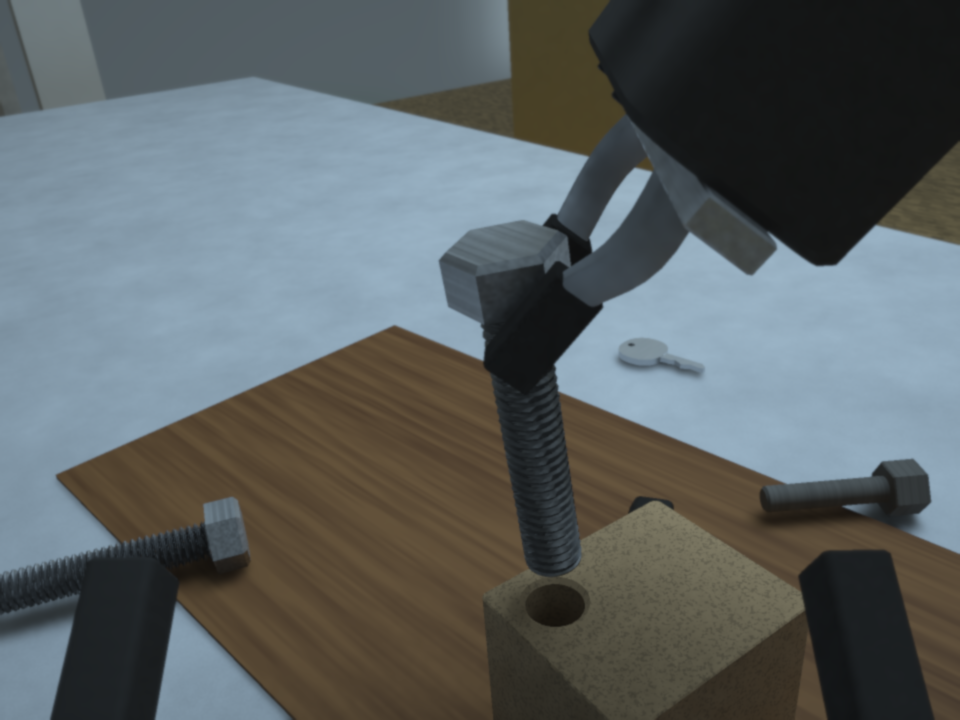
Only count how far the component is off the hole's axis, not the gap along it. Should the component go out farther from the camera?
No
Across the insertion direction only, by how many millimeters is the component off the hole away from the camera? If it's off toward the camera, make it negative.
+4.6 mm
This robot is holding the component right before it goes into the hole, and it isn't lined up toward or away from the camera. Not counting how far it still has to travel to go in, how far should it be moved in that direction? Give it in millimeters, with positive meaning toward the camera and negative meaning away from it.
+4.6 mm
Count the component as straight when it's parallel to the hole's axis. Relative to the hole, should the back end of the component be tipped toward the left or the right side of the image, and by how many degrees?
Toward the right side, 5 degrees
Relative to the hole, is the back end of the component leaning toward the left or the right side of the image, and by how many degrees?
Toward the left side, 5 degrees
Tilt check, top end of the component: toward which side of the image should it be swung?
Right
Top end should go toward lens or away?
away
